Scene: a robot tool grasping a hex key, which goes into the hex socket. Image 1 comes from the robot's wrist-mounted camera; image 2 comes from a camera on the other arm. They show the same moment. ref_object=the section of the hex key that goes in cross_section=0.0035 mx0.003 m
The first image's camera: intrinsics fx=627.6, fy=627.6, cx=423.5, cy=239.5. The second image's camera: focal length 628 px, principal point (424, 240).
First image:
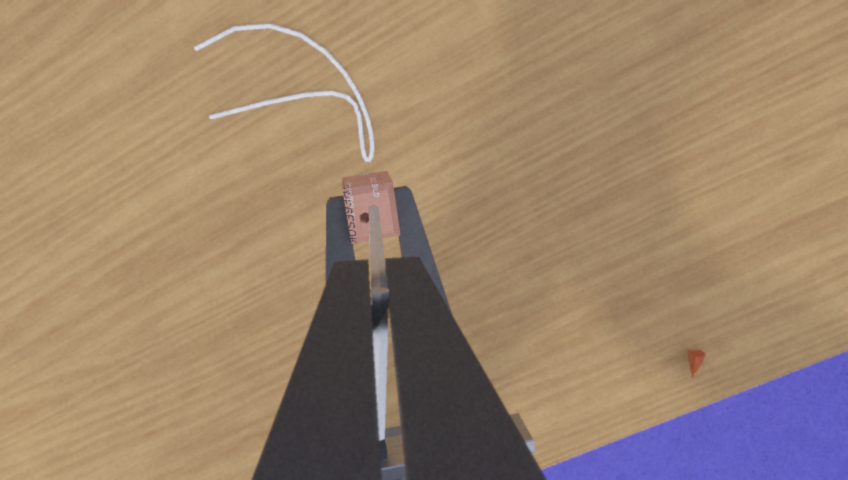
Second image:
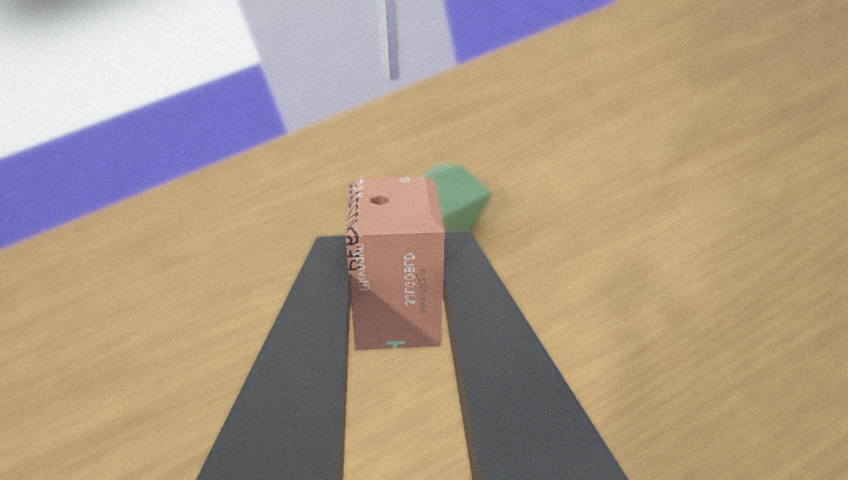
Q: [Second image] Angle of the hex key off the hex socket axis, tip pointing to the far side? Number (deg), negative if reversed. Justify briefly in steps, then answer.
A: If it were straight, the hex key would be seen about 71° from end-on
It's seen about 71° from end-on
Its rear end leans 71 - 71 = 0°
Answer: 0

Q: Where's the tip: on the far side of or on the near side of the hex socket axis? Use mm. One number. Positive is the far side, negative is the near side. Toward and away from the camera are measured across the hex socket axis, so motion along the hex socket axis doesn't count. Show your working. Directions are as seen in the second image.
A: The second image: tip at (391, 78), hex socket at (379, 198)
The first image: tip at (373, 209), hex socket at (365, 217)
Let g be the gap along the axis, d the offset away from the second image's camera, and s the offset to the right in the second image
s ≈ 2.8 mm
In the second image it looks 20.9 mm out along the axis: 0.87 g + 0.49 d - 0.01 s = 20.9
In the first image it looks -2.0 mm out along the axis: 0.22 g - 0.98 d + 0.02 s = -2.0
Solving: g = 20.3 mm, d = 6.7 mm
Answer: 6.7

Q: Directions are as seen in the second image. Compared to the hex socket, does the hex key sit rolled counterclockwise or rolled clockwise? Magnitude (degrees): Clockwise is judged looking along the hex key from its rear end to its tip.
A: 10° clockwise

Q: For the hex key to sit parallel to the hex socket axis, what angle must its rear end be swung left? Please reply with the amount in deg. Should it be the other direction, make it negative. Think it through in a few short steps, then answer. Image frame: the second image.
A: Tip at (391, 78)
10 mm back along its center line: (387, 18)
If it were straight, that would be at (389, 18)
The difference has a component of 2.0 px left
At about 6.07 px/mm, that's 2.0 / 6.07 = 0.3 mm
Its rear end leans asin(0.3 / 10) = 2° that way, so its tip points right
Answer: -2
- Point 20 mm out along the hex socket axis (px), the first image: (367, 231)
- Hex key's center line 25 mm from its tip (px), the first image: (375, 228)
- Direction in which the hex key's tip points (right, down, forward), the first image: [-0.09, -0.25, 0.96]
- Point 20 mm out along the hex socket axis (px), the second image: (375, 93)
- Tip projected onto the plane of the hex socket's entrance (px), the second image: (394, 181)
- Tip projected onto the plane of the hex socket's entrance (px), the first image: (370, 197)
